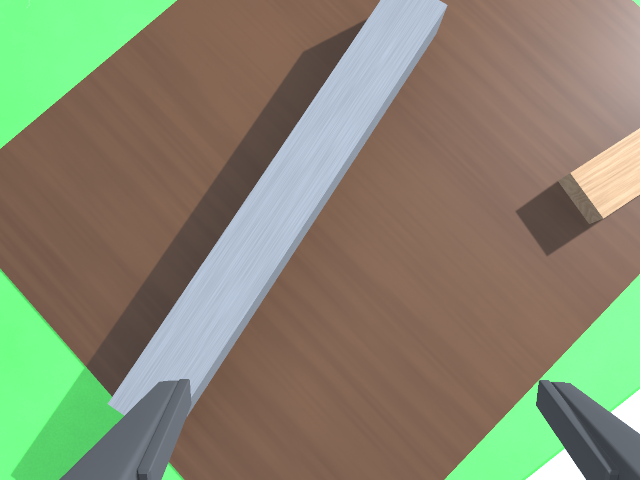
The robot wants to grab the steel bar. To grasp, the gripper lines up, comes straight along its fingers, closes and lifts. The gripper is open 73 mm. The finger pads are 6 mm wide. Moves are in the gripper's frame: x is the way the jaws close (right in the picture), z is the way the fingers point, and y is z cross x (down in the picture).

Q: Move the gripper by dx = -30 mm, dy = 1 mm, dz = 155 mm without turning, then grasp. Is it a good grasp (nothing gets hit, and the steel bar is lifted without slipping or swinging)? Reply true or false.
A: false
